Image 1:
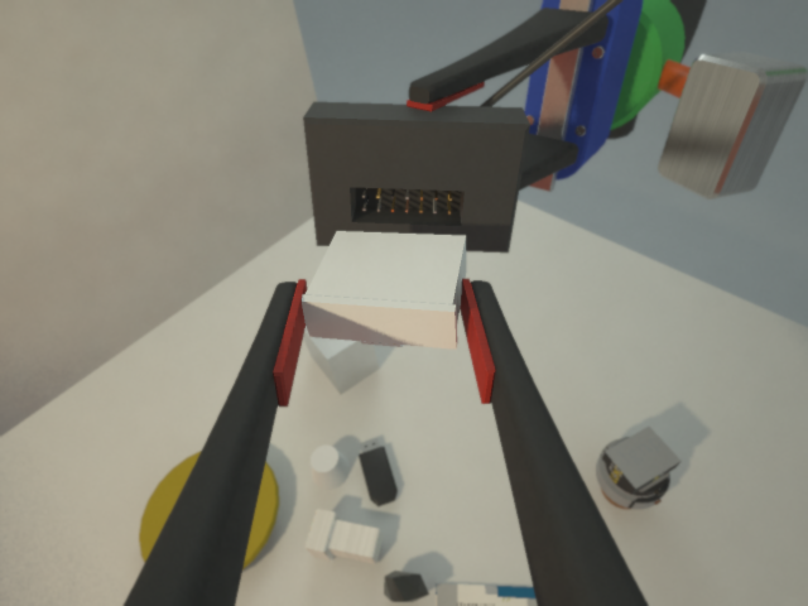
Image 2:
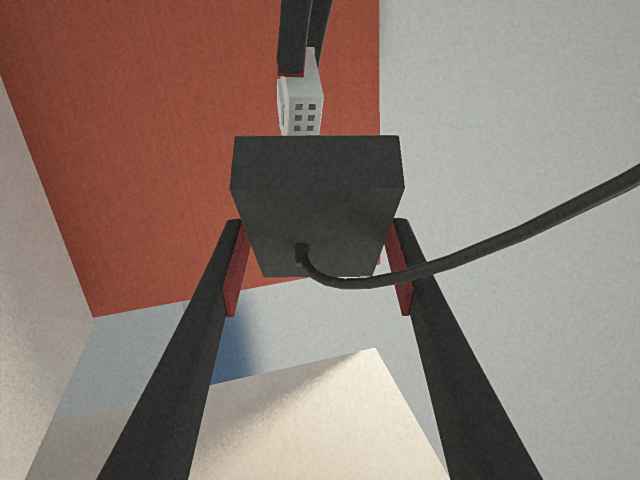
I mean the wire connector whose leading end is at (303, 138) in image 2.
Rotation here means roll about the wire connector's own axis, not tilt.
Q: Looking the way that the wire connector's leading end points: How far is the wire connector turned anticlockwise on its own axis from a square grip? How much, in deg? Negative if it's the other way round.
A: 7.4
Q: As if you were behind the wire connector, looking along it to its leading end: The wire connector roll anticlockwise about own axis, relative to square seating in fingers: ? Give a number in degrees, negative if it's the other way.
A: 7.4
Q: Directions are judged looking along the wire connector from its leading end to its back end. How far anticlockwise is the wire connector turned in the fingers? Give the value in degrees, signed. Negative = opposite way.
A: -7.4
